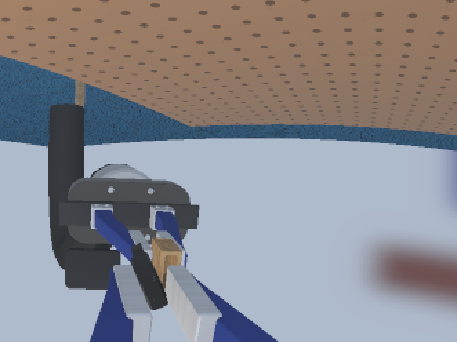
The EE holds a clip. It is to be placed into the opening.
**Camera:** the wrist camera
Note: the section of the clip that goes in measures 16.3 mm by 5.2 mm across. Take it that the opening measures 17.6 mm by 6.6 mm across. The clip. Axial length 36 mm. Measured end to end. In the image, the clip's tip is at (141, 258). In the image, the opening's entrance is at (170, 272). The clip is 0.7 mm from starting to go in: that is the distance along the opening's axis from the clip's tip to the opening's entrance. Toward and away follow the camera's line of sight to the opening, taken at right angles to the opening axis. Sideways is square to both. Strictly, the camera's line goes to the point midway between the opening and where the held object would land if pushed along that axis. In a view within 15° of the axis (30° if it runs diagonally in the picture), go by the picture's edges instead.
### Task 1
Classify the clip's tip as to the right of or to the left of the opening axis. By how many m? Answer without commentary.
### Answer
Left, 0.008 m
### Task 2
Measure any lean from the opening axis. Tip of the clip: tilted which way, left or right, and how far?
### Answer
2.9° to the right
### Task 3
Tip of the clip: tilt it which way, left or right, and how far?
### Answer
2.9° to the left
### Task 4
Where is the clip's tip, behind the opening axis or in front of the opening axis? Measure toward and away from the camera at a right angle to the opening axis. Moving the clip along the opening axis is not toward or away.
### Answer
In front
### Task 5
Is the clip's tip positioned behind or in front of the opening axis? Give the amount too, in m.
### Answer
In front, 0.014 m
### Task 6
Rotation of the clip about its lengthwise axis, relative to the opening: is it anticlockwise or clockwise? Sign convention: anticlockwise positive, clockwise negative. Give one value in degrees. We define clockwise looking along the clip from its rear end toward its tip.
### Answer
28.2
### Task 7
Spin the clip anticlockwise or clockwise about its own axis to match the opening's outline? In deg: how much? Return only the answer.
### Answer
Clockwise, 28.2°
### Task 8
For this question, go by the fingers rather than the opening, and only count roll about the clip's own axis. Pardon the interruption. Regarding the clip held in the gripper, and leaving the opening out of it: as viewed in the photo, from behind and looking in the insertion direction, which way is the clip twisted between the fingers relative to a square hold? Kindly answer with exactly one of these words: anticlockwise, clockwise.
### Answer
anticlockwise
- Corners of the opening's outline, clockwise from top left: (165, 254), (178, 255), (174, 289), (161, 289)
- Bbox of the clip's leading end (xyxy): [130, 242, 152, 273]
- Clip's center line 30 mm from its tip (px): (149, 282)
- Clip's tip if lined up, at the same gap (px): (170, 272)
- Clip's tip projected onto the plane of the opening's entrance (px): (141, 257)
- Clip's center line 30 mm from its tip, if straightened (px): (153, 281)
